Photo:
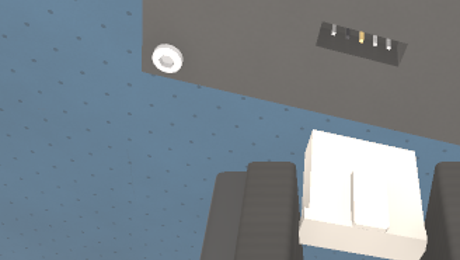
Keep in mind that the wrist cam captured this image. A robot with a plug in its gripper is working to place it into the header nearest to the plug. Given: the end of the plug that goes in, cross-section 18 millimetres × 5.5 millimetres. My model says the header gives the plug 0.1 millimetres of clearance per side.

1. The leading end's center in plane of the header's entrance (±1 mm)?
No

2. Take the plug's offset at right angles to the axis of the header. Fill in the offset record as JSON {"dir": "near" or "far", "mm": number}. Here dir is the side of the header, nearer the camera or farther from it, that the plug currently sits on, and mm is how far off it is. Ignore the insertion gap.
{"dir": "far", "mm": 1.7}

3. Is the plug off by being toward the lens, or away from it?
Away from the lens, 1.7 mm.

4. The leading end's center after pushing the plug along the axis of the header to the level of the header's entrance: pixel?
(359, 52)

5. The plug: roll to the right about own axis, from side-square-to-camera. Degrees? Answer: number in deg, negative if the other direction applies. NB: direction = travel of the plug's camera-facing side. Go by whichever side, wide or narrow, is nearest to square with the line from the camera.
19

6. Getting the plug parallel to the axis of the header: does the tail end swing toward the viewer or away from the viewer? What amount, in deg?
2° toward

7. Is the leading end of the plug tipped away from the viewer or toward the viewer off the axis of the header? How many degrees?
2° toward

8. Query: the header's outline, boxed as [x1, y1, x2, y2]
[315, 21, 408, 67]

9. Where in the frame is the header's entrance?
(361, 44)

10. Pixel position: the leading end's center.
(359, 150)

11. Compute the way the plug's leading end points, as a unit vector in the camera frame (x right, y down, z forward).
[0.00, -0.76, 0.65]

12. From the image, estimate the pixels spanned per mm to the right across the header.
4.8

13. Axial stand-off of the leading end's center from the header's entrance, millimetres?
30.6 mm
